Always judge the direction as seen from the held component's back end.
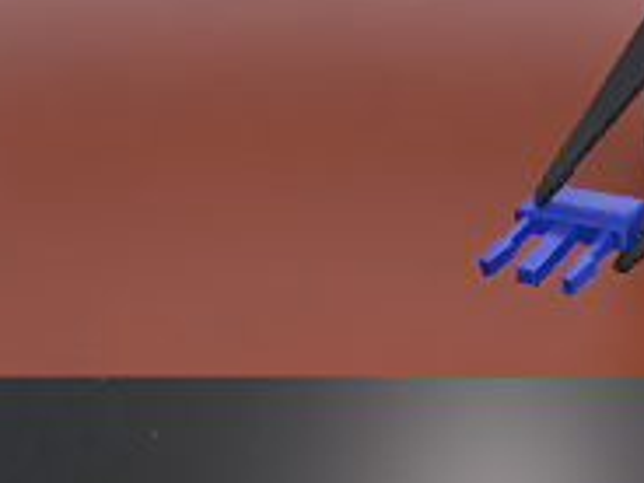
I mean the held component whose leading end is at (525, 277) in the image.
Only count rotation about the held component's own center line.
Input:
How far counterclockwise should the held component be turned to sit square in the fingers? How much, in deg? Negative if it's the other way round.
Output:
+29
